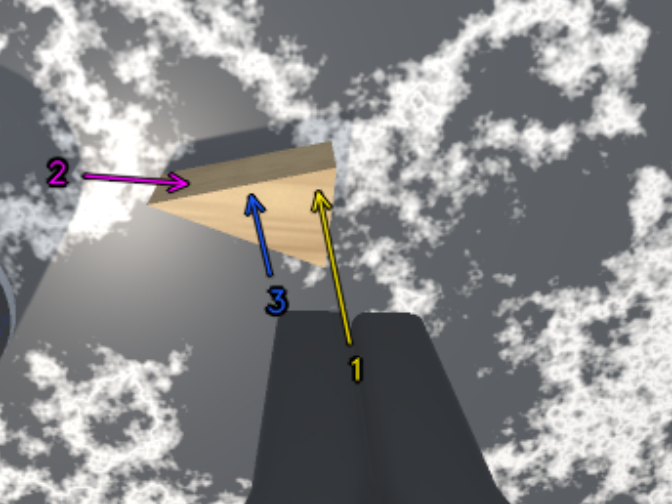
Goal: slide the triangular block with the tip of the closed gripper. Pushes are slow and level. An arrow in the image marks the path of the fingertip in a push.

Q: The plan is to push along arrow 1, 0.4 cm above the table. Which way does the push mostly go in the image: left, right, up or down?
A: up

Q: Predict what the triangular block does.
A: It slides, and turns counterclockwise by about 40° (seen from above).
